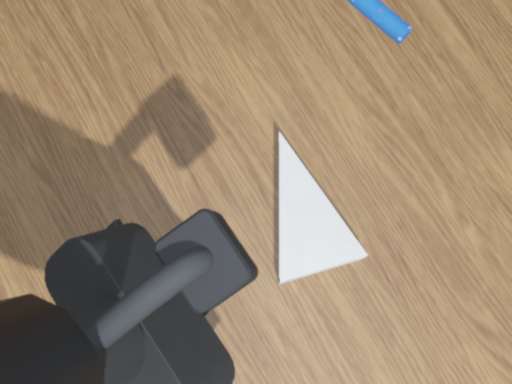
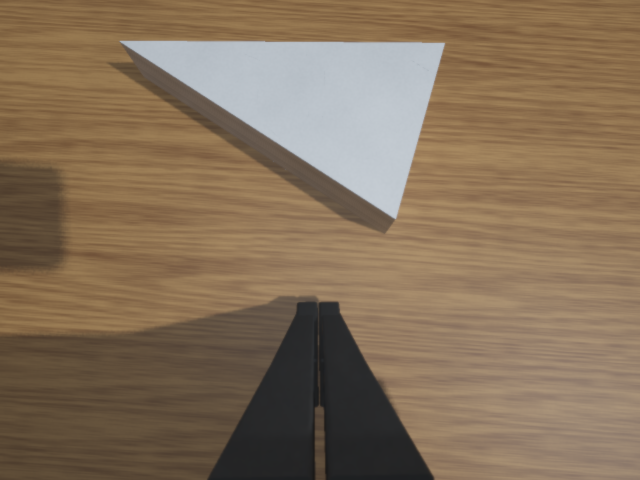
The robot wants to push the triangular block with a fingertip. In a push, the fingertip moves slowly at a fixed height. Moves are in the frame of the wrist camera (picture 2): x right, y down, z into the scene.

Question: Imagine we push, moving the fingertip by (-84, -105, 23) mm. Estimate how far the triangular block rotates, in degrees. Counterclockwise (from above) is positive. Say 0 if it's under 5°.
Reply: 0
